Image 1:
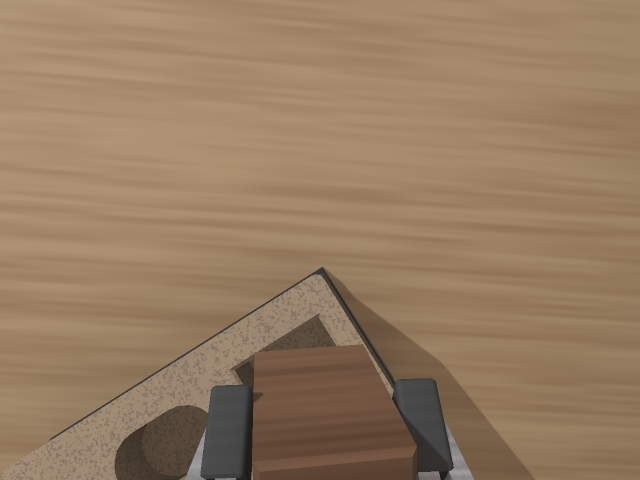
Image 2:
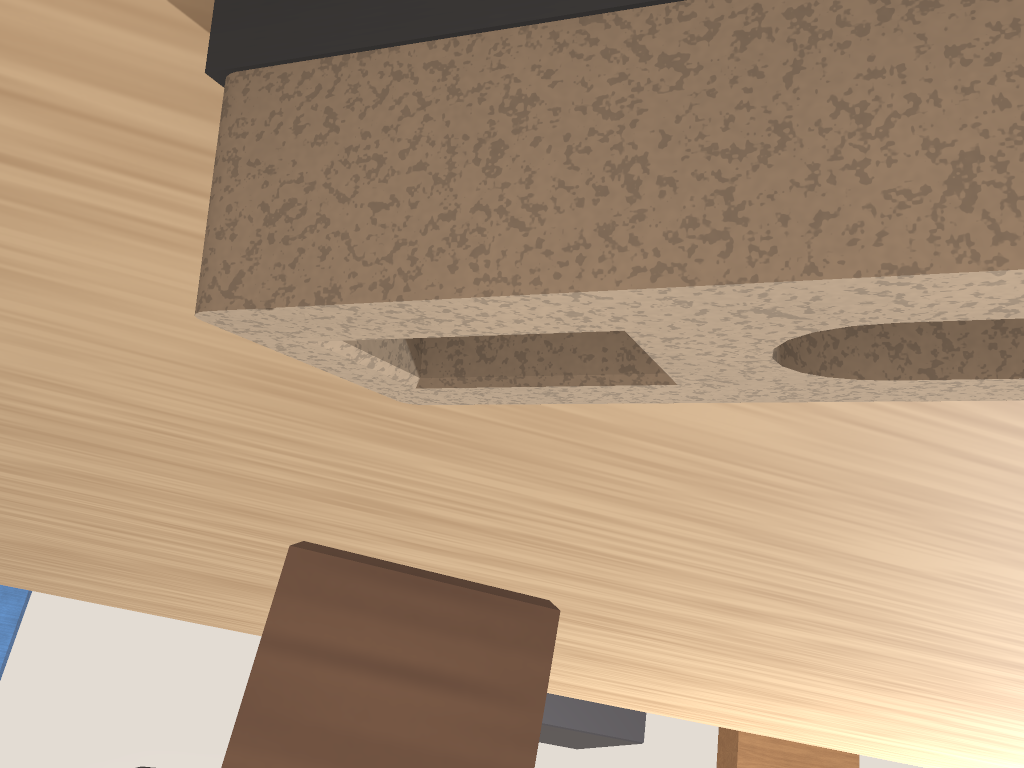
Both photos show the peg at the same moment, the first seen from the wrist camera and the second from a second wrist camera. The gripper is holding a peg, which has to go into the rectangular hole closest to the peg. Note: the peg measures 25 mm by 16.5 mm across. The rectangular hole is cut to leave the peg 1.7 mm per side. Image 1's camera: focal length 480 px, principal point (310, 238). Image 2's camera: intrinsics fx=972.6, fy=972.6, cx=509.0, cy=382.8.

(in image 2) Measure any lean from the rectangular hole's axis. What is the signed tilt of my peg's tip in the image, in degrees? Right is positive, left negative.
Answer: 8.2°

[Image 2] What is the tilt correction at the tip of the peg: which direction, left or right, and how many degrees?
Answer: Left, 8.2°

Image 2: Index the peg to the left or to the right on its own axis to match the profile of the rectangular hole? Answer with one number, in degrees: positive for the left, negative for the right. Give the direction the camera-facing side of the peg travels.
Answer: +30.0

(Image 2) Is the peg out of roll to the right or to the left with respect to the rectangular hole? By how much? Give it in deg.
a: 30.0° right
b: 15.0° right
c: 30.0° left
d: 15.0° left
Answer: a

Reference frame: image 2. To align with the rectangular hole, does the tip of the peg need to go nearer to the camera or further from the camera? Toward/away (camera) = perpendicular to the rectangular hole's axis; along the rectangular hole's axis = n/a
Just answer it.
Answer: Nearer

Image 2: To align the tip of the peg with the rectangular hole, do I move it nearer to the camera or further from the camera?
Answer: Nearer

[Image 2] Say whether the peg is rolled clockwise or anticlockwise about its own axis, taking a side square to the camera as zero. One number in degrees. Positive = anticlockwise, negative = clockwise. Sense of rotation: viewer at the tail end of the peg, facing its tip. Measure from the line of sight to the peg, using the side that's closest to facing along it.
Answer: -2.7

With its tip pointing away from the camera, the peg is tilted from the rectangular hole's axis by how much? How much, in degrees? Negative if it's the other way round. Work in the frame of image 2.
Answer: +16.2

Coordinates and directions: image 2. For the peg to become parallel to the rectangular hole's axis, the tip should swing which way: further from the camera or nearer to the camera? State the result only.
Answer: Nearer
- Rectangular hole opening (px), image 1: (294, 375)
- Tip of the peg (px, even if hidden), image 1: (310, 379)
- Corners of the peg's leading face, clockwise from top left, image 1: (259, 354), (358, 346), (359, 403), (262, 411)
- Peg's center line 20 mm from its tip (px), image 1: (320, 427)
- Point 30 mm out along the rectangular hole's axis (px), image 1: (279, 403)
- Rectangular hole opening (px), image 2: (503, 364)
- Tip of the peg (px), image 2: (419, 590)
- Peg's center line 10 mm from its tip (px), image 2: (394, 694)
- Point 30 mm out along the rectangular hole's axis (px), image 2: (483, 677)
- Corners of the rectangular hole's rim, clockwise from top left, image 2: (326, 344), (616, 334), (666, 383), (419, 386)
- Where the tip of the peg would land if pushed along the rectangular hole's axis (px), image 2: (437, 365)
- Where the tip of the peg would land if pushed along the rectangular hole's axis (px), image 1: (316, 361)

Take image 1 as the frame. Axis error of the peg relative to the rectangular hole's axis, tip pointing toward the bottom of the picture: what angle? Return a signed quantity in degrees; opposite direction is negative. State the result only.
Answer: -14.7

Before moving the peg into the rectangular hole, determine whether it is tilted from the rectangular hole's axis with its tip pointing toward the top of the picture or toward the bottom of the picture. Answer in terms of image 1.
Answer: Up
